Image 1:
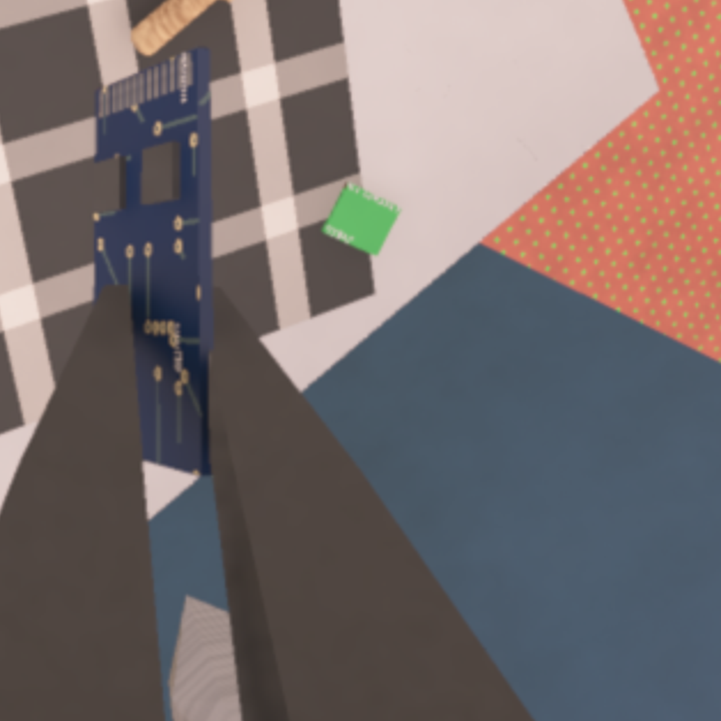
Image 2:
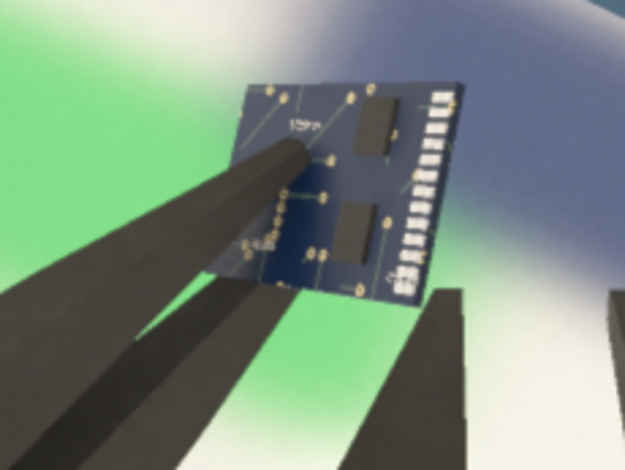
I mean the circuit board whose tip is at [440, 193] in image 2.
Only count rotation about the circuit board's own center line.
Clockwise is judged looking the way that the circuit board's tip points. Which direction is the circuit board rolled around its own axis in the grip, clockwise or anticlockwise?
clockwise
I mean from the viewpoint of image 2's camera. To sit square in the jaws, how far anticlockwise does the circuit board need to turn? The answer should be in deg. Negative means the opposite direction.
-23
